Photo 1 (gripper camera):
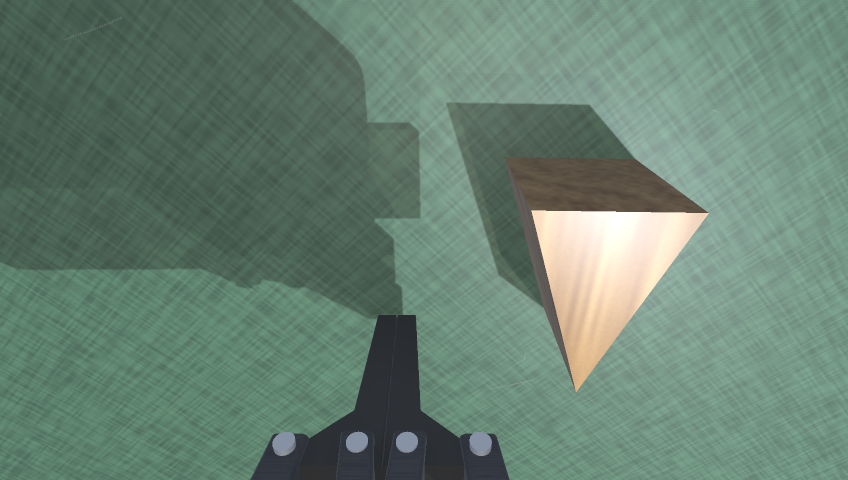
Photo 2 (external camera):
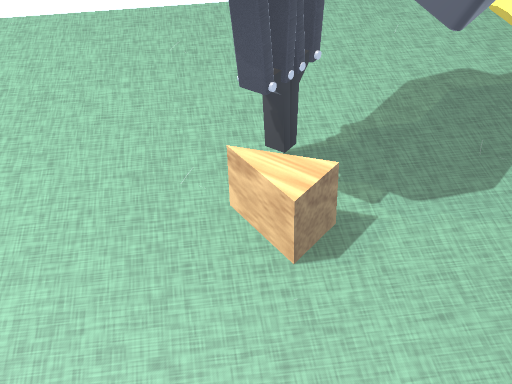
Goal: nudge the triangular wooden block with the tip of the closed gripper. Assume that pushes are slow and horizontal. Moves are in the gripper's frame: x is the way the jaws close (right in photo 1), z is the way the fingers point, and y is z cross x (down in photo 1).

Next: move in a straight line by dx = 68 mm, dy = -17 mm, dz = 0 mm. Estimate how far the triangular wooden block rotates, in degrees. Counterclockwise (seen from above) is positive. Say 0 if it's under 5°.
55

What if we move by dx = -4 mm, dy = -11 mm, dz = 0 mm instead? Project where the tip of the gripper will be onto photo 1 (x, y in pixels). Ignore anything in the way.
(382, 303)
